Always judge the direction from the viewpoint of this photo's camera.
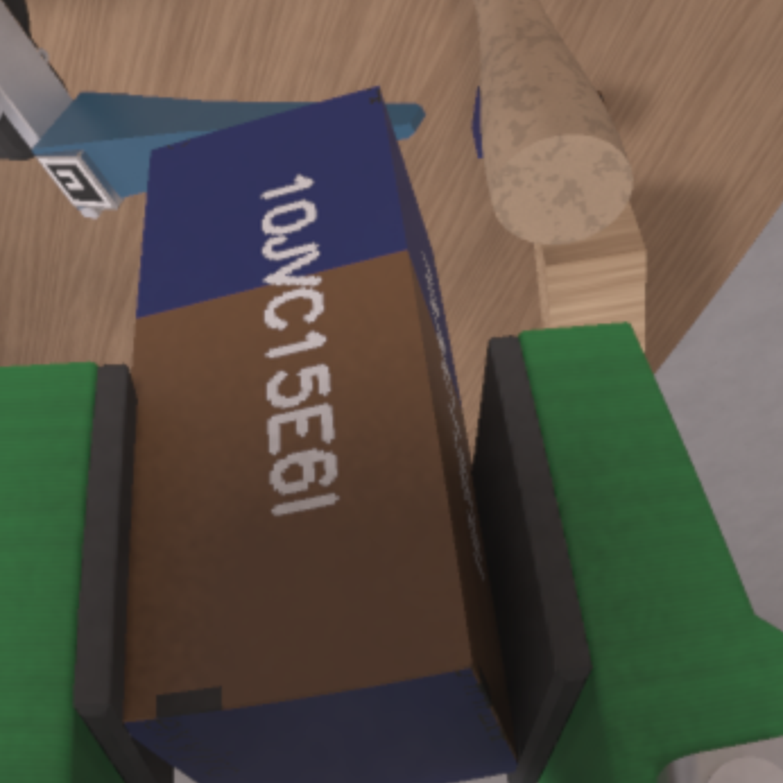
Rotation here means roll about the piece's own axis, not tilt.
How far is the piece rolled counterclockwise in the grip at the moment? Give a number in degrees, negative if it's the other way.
15
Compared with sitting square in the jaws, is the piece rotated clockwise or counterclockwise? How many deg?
counterclockwise, 15°
